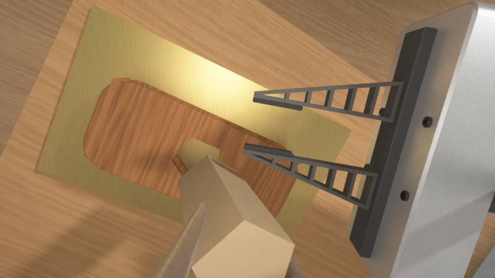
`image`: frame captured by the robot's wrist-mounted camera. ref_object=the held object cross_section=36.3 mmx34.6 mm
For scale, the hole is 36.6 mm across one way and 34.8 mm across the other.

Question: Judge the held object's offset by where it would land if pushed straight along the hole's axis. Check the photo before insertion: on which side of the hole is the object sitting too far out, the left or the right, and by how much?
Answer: The right, 10.8 mm
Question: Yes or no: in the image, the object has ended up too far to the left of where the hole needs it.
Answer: No
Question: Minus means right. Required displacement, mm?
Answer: 10.8 mm
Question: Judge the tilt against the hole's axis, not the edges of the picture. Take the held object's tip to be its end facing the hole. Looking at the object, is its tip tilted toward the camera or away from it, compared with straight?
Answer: away
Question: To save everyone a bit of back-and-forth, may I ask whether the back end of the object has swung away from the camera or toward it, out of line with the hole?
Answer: Toward
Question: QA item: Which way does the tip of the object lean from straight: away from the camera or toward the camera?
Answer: The tip leans 3° away from the camera.
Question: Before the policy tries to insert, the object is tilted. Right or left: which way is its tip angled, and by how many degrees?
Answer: Left, 12 degrees
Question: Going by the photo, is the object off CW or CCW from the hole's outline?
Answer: It's off 8° CW.
